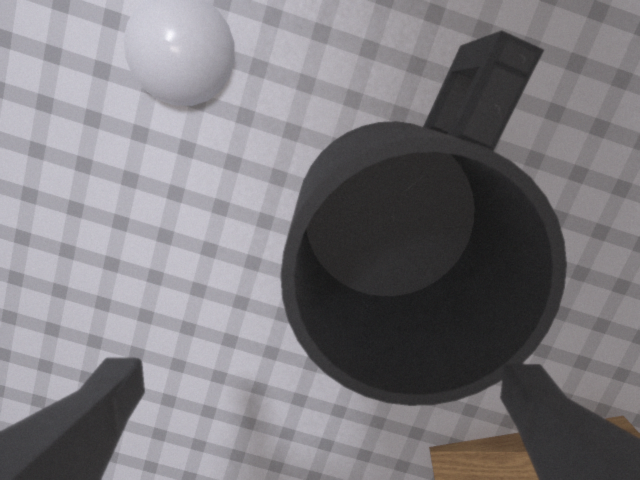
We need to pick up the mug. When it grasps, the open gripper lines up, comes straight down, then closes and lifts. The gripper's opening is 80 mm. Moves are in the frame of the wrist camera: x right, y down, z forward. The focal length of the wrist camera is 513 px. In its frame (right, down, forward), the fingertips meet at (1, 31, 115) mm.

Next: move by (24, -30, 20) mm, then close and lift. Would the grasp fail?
No.

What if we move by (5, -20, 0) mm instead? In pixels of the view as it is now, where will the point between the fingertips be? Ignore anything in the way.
(342, 292)

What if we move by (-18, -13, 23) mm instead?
(254, 308)
